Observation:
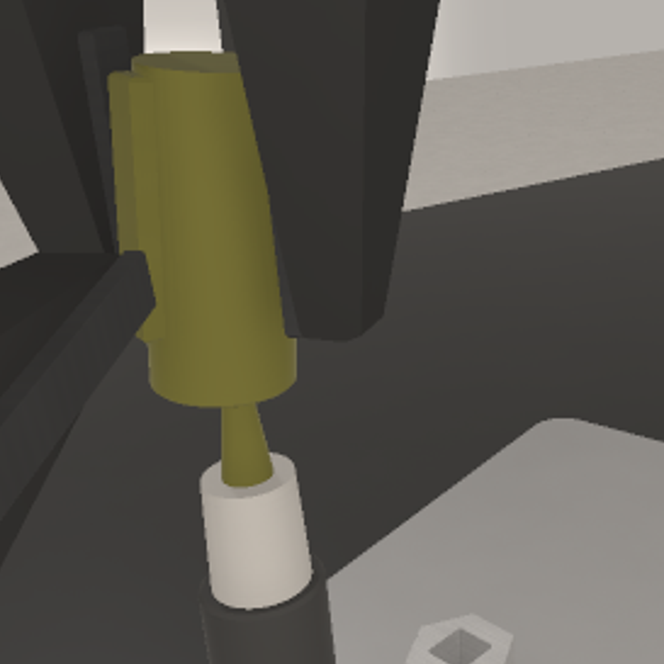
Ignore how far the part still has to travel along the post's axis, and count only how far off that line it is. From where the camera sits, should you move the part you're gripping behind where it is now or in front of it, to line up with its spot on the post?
Behind
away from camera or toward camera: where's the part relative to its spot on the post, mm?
toward camera, 4.9 mm
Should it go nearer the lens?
No
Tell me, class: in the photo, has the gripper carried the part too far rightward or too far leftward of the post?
It has carried it too far leftward.
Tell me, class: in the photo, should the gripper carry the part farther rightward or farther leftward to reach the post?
It should carry it farther rightward.
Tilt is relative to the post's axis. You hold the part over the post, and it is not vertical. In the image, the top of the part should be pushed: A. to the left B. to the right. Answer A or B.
A
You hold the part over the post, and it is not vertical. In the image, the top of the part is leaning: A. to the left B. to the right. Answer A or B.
B
